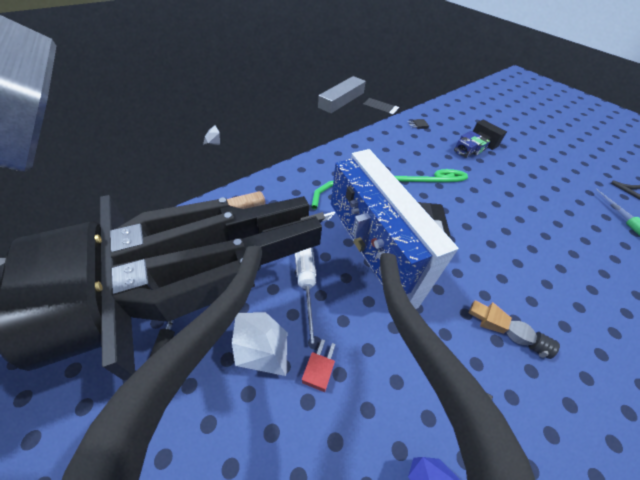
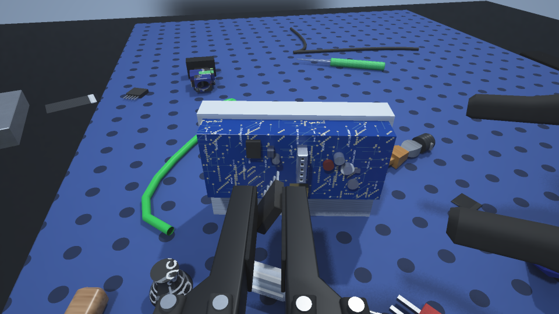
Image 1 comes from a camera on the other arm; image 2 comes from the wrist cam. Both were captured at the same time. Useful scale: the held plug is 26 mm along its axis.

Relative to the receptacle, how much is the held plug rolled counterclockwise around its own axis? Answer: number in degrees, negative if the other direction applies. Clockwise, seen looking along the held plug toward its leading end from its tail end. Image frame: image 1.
-27

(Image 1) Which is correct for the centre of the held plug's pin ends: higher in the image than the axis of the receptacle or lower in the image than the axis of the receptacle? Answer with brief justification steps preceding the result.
Leading end at (331, 215), receptacle at (355, 228)
Gap along the axis ≈ 11.3 mm
Pushed straight in, it lands at (345, 211)
Its miss has a component of 18.4 px toward the top of the picture
Scale that way ≈ 1.37 px/mm
Offset = 18.4 / 1.37 = 13.4 mm
Final answer: higher

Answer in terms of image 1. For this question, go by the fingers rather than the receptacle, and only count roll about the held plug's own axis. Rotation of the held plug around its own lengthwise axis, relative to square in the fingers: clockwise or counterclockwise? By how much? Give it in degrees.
27° clockwise

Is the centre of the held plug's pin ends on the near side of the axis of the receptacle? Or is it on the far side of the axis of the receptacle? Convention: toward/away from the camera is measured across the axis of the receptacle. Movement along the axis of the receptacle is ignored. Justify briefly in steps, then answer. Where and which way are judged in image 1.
Image 1: leading end at (331, 215), receptacle at (355, 228)
Image 2: leading end at (271, 181), receptacle at (302, 170)
Let g be the gap along the axis, d the offset away from image 1's camera, and s the offset downward in image 1
s ≈ -13.5 mm
In image 1 it looks 13.6 mm out along the axis: 0.91 g + 0.41 d + 0.01 s = 13.6
In image 2 it looks -15.6 mm across the axis (right is positive): -0.69 d + 0.72 s = -15.6
Solving: g = 11.3 mm, d = 8.5 mm
Final answer: far side
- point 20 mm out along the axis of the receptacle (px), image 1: (330, 235)
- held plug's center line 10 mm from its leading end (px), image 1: (319, 219)
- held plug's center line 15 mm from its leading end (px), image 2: (270, 203)
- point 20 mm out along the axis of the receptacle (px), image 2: (303, 196)
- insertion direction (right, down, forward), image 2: [0.01, -0.60, 0.80]
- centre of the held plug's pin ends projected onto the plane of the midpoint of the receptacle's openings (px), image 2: (271, 167)

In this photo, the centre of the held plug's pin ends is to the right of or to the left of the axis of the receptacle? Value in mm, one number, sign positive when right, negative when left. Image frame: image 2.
-15.8

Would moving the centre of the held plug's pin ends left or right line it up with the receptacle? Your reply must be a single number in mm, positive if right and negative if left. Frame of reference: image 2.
15.8
